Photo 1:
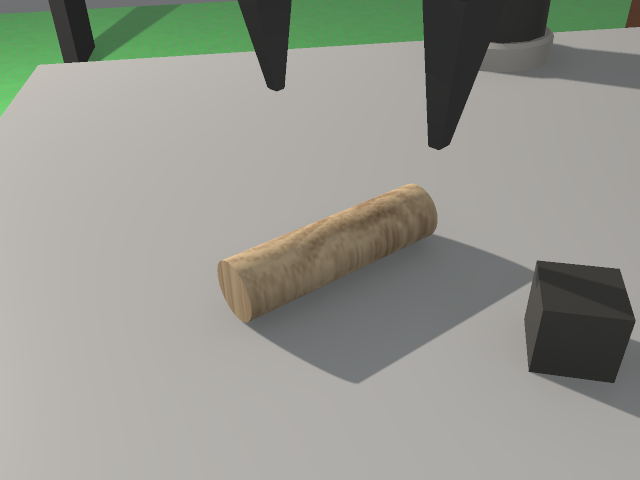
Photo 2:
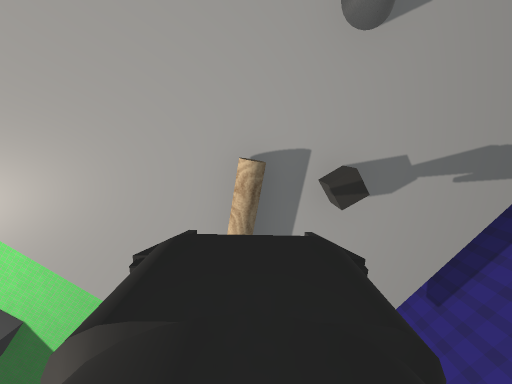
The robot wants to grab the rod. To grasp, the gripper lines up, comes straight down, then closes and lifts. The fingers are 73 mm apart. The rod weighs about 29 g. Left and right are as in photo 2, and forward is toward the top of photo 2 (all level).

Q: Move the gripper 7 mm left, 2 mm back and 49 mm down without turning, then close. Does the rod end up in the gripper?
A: No.

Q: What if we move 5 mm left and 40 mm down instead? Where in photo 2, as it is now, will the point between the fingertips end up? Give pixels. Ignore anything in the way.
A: (245, 214)

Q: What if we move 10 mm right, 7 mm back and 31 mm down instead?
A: (263, 225)
